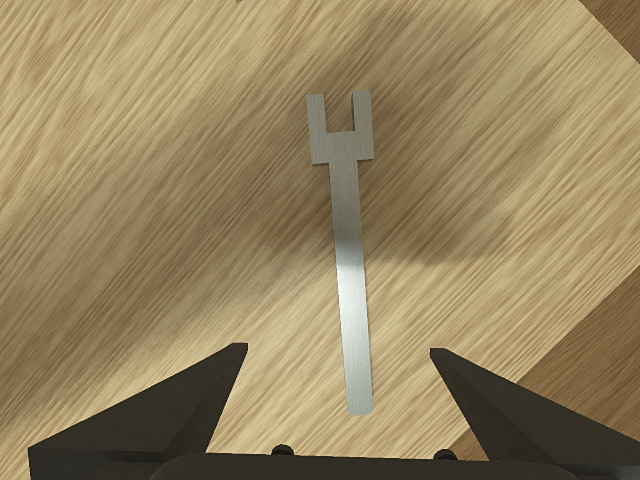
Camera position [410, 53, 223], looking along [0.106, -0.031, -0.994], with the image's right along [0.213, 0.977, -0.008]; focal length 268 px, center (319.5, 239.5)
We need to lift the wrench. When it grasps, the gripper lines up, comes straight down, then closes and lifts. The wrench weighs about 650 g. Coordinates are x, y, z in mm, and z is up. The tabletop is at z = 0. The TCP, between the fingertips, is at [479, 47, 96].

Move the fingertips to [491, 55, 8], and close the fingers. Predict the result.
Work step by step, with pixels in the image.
Open fingertips: [290, 304] and [400, 307]
Their height above the table: 8 mm
Way in: clear.
The fingers overlap it by 5 mm from their tips.
Width at the pads: 21 mm
Once gripped, the pads press on it head-on.
Weight: about 650 g
Center of mass: [348, 248], 48 mm horizontally from the middle of where it's gripped
That's more twist than the pads can resist.
Answer: It swings in the fingers, since they grip too far from its center of mass.
